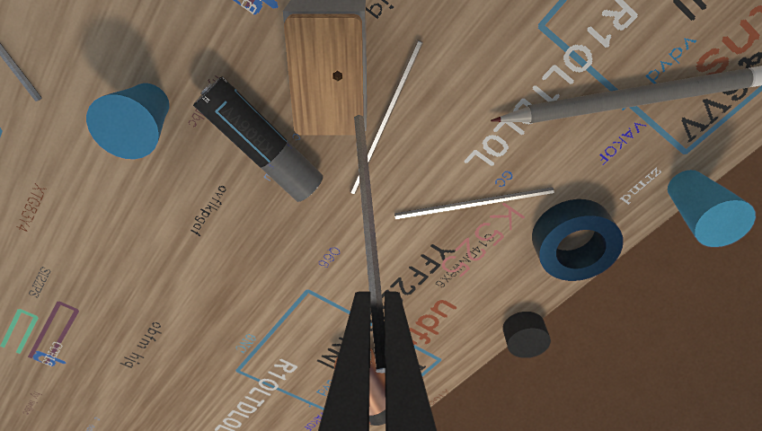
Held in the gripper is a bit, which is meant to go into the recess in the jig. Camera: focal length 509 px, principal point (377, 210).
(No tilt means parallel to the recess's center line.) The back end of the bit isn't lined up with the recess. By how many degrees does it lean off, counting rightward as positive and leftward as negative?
+9°
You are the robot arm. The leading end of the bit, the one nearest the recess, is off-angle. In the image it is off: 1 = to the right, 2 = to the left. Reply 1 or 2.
2
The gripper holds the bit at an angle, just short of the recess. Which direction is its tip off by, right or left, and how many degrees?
Left, 9 degrees
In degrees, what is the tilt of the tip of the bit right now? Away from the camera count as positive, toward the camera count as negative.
-22°
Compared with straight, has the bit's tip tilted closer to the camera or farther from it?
Closer to the camera.
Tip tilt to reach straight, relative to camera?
22° away from the camera.
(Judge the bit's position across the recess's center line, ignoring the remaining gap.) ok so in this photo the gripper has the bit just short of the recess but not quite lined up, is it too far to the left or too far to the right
too far to the right
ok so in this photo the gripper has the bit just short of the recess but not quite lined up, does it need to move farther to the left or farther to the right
farther to the left
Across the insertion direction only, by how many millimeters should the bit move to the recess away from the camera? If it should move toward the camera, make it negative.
+1.8 mm
